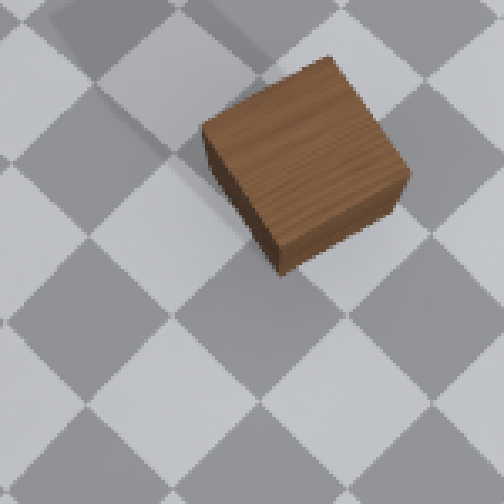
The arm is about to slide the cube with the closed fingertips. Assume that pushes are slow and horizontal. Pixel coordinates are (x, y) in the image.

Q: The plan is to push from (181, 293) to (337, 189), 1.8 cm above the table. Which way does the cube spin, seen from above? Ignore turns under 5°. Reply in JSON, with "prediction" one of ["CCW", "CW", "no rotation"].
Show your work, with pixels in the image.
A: In the image, it goes mostly right.
The center of mass is at (303, 170).
The push's line passes below the center of mass.
Pushing right, below the center of mass, turns it counterclockwise.
Answer: {"prediction": "CCW"}
